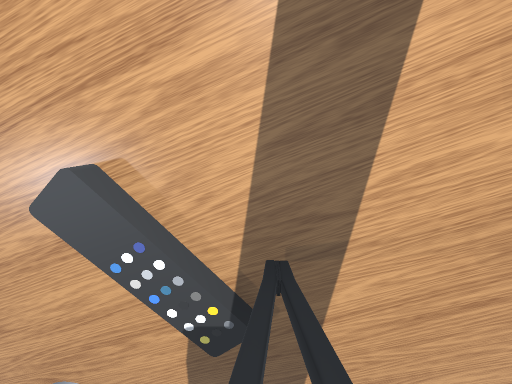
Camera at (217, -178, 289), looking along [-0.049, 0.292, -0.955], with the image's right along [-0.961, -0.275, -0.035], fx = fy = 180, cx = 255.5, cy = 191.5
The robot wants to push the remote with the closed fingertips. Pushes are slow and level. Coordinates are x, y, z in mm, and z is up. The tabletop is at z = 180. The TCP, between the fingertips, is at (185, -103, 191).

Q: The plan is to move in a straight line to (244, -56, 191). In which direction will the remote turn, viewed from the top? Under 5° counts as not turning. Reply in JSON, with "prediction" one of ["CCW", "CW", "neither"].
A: {"prediction": "CW"}
